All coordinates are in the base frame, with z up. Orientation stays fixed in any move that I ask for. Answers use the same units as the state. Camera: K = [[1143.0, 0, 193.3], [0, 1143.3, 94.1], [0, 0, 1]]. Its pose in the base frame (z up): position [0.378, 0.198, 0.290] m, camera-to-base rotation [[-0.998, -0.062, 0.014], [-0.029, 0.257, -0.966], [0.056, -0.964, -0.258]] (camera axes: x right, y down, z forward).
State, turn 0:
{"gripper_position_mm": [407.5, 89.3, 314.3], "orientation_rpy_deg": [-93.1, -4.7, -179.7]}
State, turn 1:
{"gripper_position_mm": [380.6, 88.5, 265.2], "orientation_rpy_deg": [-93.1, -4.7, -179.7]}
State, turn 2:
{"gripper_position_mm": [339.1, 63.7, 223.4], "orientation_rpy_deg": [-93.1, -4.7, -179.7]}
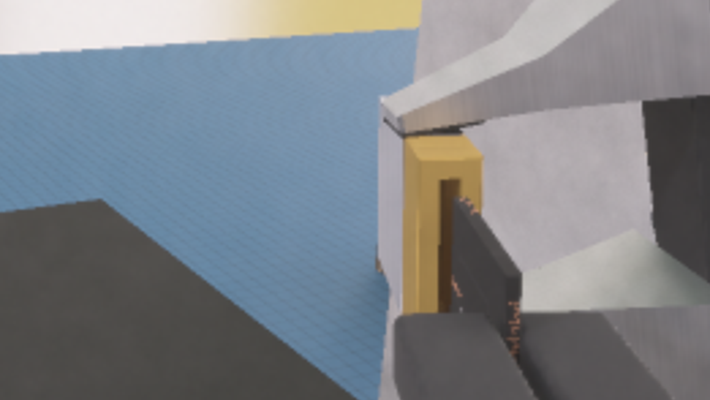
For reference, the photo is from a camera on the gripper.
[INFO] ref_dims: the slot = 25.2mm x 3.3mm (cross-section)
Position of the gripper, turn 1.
[380.6, 88.5, 265.2]
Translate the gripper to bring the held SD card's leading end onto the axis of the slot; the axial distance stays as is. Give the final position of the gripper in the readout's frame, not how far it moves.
[339.1, 63.7, 223.4]
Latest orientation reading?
[-93.1, -4.7, -179.7]
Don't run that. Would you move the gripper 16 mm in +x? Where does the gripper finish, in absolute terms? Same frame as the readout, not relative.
[355.1, 63.7, 223.4]
